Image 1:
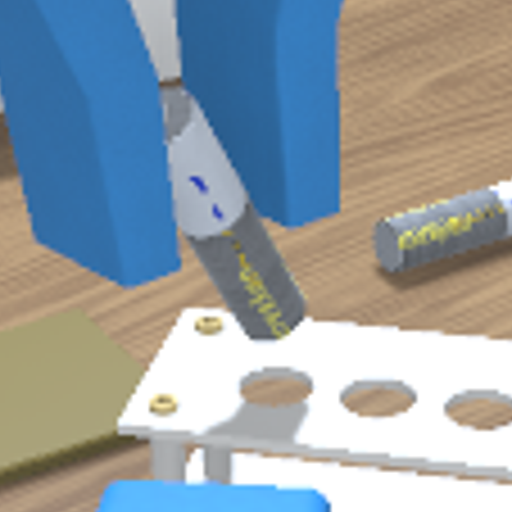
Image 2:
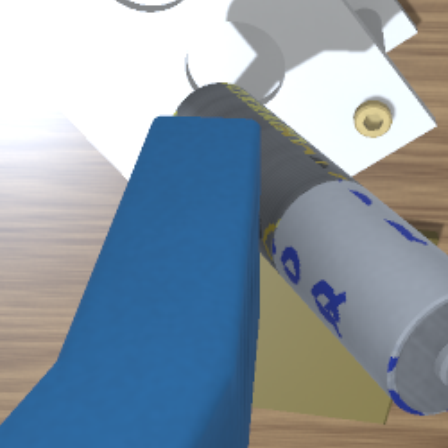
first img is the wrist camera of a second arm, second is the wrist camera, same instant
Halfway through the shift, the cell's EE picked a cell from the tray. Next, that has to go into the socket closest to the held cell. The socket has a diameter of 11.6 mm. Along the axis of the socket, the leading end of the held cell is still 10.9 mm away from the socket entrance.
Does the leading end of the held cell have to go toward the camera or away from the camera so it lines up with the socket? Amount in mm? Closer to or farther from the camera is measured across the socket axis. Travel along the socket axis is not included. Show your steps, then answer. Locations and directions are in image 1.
Image 1: tip at (273, 314), socket at (275, 386)
Image 2: tip at (213, 127), socket at (235, 68)
Let g be the gap along the axis, d the offset away from image 1's camera, and s the offset to the right in image 1
s ≈ 0.2 mm
In image 1 it looks 10.5 mm out along the axis: 0.86 g + 0.52 d = 10.5
In image 2 it looks 6.7 mm out along the axis: 0.45 g + 0.79 d - 0.41 s = 6.7
Solving: g = 10.7 mm, d = 2.5 mm
Final answer: 2.5 mm toward
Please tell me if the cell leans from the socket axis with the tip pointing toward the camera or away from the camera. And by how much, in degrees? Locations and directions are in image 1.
22° away
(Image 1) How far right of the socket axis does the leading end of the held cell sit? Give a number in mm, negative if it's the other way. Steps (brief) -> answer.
Tip at (273, 314), socket at (275, 386)
Gap along the axis ≈ 10.9 mm
Pushed straight in, it lands at (276, 378)
Its miss has a component of 1.0 px right
Scale that way ≈ 6.64 px/mm
Offset = 1.0 / 6.64 = 0.2 mm
Final answer: 0.2
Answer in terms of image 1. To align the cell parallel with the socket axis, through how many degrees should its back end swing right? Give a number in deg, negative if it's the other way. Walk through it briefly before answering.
Tip at (273, 314)
30 mm back along its center line: (198, 185)
If it were straight, that would be at (266, 124)
The difference has a component of 69.7 px left
At about 7.3 px/mm, that's 69.7 / 7.3 = 9.5 mm
Its back end leans asin(9.5 / 30) = 18° that way, so its tip points right
Final answer: 18
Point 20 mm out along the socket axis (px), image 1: (271, 267)
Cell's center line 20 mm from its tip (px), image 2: (298, 208)
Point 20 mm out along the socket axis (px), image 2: (219, 158)
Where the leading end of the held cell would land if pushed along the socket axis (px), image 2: (222, 81)
